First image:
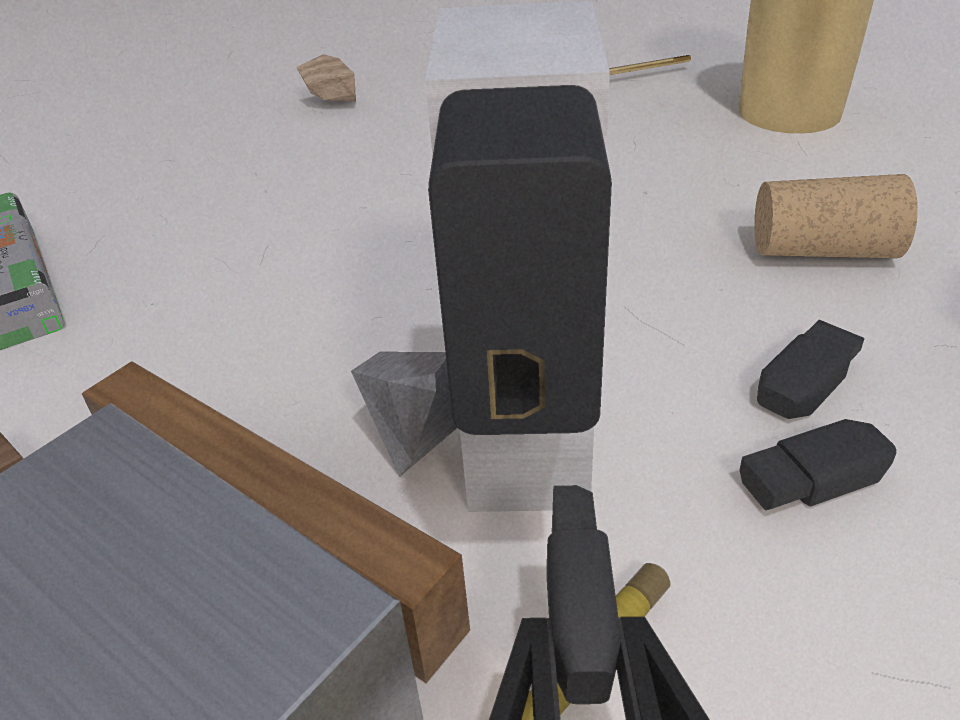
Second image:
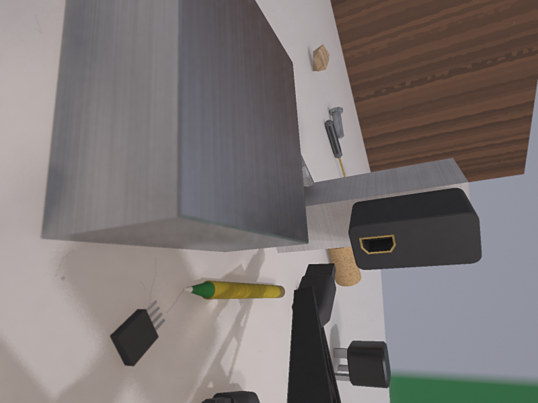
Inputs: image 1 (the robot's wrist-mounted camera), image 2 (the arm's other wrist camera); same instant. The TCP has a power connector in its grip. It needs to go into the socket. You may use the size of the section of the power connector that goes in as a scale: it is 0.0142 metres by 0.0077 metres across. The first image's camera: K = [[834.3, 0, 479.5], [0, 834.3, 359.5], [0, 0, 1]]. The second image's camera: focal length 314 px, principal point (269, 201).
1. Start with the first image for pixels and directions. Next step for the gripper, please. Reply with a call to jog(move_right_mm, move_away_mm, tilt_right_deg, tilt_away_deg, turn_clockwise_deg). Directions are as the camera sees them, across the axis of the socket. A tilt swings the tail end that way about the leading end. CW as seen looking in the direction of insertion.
jog(-9.2, -30.2, -1, -2, -1)
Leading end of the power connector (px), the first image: (571, 507)
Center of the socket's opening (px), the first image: (516, 384)
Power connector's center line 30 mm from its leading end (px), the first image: (584, 646)
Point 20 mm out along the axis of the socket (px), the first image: (517, 467)
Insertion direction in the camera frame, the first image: [0.03, -0.64, 0.77]
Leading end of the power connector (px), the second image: (322, 269)
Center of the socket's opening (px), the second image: (377, 244)
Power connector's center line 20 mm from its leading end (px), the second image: (315, 295)
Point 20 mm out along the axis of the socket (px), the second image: (377, 269)
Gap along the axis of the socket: 3.3 mm
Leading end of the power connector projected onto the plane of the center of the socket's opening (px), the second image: (323, 265)
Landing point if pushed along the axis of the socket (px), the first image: (570, 494)

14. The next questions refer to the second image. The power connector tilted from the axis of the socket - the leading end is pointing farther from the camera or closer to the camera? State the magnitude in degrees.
Closer, 1.5 degrees

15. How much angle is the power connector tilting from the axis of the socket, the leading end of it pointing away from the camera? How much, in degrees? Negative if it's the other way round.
-1.5

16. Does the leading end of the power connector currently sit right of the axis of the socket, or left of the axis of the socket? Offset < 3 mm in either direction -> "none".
Left
